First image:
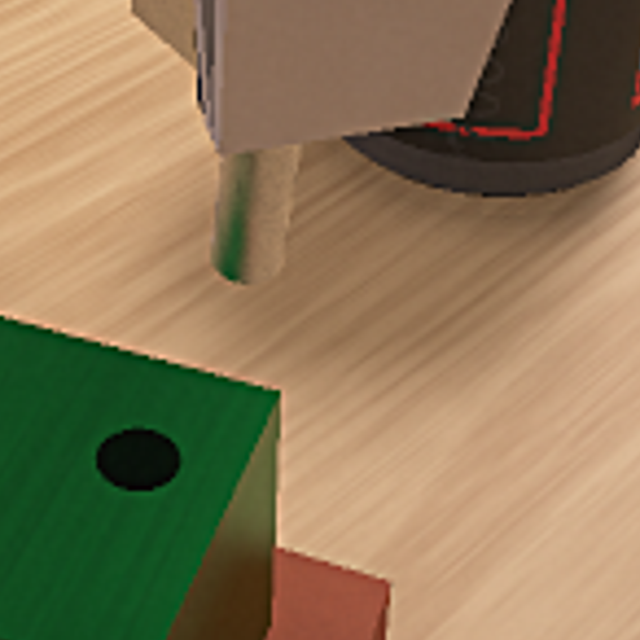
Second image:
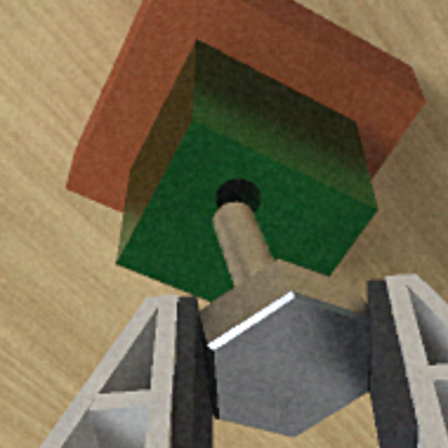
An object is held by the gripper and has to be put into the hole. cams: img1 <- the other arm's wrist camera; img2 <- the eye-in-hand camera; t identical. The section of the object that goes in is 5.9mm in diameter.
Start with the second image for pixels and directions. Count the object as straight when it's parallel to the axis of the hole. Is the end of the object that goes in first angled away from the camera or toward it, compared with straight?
away
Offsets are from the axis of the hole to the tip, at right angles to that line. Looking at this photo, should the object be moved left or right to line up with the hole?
It should be moved right.
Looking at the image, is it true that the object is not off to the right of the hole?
Yes
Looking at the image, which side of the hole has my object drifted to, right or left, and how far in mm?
Left, 0.8 mm
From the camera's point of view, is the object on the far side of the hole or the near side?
The near side
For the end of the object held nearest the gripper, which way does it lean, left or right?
right
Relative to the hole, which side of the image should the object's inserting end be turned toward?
Right
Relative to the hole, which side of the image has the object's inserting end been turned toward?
Left
